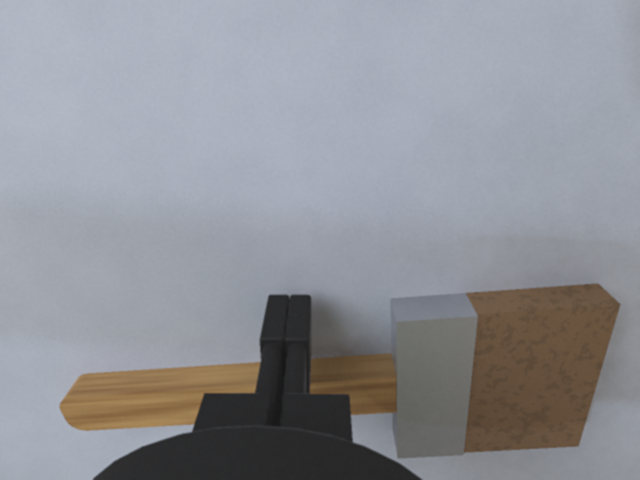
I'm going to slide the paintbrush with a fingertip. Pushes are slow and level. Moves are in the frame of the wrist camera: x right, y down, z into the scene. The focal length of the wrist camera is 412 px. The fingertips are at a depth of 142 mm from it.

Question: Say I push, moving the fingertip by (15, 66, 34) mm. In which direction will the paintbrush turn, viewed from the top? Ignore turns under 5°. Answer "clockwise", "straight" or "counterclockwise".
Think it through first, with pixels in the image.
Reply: The push goes from (290, 325) to (331, 463).
In the image, it goes mostly down.
The center of mass is at (397, 382).
The push's line passes left of the center of mass.
Pushing down, left of the center of mass, turns it counterclockwise.
Answer: counterclockwise

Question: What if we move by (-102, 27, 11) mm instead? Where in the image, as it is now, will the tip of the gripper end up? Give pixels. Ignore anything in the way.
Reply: (16, 393)

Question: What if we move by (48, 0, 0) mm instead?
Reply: (430, 325)

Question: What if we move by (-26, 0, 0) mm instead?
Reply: (215, 325)
